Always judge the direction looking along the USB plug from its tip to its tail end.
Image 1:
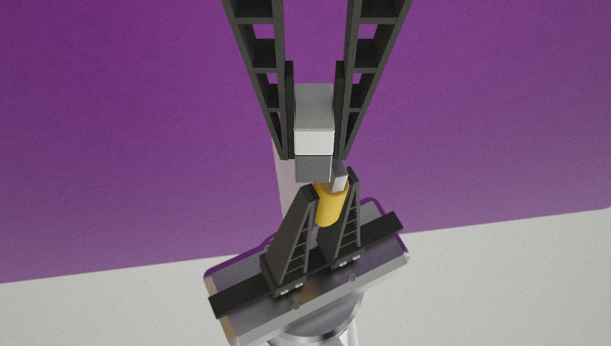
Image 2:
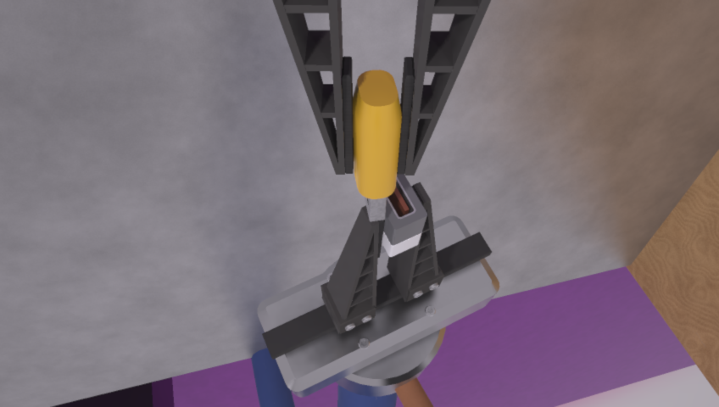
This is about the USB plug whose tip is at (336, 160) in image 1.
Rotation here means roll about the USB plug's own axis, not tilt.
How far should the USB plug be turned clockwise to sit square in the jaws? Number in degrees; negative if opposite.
-11

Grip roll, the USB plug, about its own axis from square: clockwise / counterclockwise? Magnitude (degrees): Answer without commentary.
clockwise, 11°
